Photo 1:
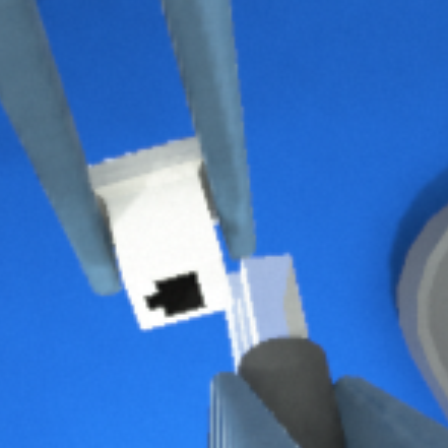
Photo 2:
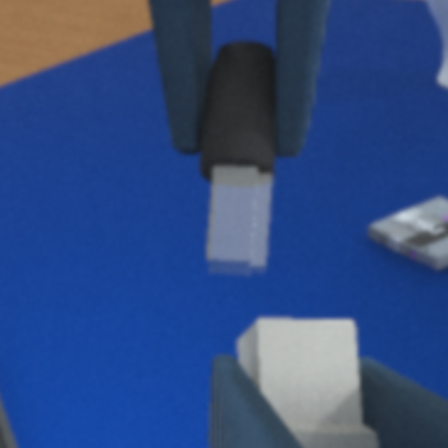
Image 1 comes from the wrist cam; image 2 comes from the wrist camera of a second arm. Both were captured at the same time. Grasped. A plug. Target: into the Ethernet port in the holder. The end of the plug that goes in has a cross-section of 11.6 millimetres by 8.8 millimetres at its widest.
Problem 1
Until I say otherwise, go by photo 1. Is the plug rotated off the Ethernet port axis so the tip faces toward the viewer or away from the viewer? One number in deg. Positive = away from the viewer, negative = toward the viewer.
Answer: +7
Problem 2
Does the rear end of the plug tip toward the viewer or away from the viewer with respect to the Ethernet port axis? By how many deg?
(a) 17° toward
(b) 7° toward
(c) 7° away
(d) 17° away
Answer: b
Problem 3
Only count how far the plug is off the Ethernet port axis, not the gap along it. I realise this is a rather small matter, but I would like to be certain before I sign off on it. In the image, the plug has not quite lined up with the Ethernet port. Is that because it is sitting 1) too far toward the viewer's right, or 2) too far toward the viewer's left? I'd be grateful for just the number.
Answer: 1
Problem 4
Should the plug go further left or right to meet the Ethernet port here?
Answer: left
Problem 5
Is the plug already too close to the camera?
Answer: Yes
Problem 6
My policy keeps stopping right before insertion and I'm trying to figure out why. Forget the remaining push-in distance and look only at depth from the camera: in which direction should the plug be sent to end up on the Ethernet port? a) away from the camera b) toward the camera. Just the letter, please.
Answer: a
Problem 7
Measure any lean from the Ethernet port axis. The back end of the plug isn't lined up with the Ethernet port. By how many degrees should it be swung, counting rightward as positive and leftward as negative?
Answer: +5°
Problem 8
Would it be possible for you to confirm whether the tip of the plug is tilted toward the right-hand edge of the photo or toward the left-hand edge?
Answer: It is tilted toward the right-hand edge.
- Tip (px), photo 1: (263, 281)
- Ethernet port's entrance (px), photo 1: (180, 295)
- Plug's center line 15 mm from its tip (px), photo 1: (279, 366)
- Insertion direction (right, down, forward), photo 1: [-0.11, -0.81, 0.57]
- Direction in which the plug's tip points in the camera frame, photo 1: [0.02, -0.76, 0.64]
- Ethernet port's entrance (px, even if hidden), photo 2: (293, 329)
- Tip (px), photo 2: (229, 268)
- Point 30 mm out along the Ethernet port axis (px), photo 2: (283, 159)
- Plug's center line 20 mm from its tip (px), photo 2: (238, 145)
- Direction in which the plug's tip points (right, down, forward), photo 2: [-0.11, 0.98, -0.15]
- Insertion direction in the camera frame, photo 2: [-0.02, 0.96, -0.27]
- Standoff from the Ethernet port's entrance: 7.4 mm
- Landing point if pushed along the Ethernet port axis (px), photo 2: (230, 314)
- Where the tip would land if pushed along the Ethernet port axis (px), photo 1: (250, 239)
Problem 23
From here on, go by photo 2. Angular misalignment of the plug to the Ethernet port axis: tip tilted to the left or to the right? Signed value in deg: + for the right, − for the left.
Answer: -7
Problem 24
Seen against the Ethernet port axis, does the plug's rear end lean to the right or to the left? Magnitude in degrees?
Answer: Right, 7°
